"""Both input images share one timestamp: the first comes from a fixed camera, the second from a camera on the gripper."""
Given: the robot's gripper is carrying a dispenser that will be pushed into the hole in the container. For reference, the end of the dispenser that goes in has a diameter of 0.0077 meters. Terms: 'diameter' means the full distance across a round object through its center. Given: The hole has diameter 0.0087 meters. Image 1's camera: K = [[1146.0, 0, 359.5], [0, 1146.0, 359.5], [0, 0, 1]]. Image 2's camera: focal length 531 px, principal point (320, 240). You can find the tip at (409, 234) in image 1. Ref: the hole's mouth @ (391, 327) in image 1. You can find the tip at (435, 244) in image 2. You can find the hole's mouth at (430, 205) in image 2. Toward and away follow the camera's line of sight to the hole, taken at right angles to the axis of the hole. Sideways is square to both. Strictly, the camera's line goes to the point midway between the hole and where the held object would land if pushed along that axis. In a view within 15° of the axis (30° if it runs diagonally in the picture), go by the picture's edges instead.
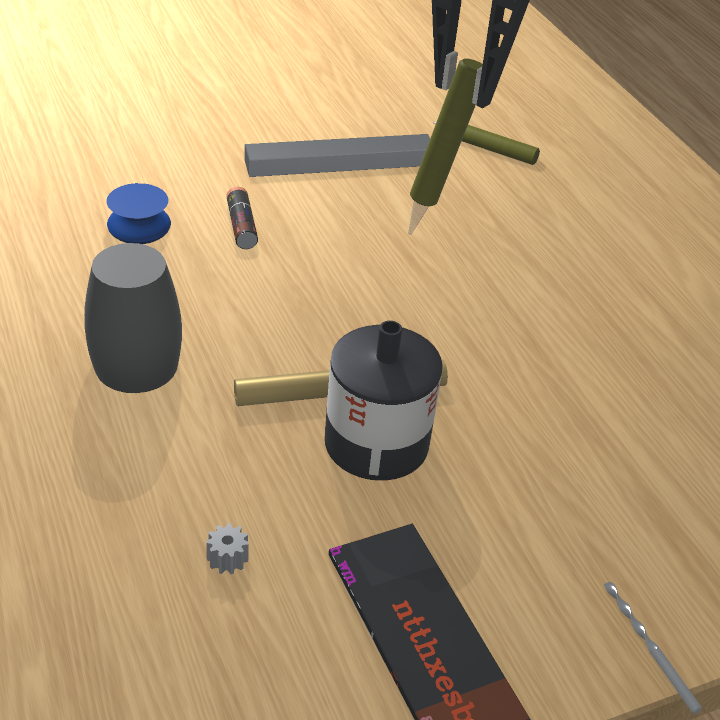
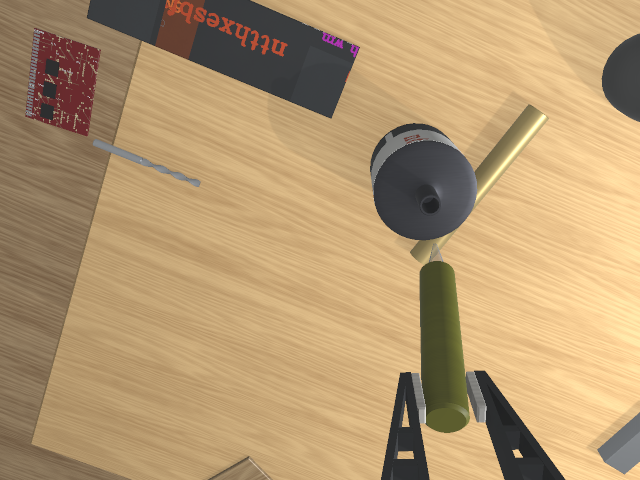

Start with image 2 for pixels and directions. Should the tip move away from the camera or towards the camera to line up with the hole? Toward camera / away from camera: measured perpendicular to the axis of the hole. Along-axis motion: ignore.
away

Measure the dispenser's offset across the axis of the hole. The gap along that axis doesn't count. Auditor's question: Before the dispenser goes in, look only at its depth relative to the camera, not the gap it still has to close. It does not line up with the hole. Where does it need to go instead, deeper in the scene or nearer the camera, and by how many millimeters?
Deeper in the scene, 6.4 mm

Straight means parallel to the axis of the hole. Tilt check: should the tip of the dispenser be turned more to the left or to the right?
left

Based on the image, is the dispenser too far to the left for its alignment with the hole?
Yes

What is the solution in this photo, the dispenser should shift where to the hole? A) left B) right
B

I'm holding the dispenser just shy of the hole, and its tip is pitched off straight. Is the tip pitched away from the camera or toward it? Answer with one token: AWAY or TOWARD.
TOWARD

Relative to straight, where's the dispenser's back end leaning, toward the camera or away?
It's leaning away from the camera.
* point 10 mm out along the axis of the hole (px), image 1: (392, 311)
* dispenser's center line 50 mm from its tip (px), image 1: (447, 135)
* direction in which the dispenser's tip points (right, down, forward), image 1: [-0.30, 0.77, 0.56]
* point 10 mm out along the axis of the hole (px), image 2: (433, 211)
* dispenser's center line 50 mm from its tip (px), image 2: (440, 335)
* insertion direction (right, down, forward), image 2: [0.06, -0.37, 0.93]
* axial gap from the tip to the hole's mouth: 61.9 mm
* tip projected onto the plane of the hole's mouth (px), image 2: (417, 198)
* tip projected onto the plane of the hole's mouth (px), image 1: (396, 338)

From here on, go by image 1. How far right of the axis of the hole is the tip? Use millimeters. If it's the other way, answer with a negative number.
+3.1

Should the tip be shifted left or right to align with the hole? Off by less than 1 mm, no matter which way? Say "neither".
left

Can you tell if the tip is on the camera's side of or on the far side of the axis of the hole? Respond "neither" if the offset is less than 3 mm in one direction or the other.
camera's side

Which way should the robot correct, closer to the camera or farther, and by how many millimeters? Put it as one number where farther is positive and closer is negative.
+7.3 mm

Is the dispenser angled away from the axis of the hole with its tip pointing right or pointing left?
left
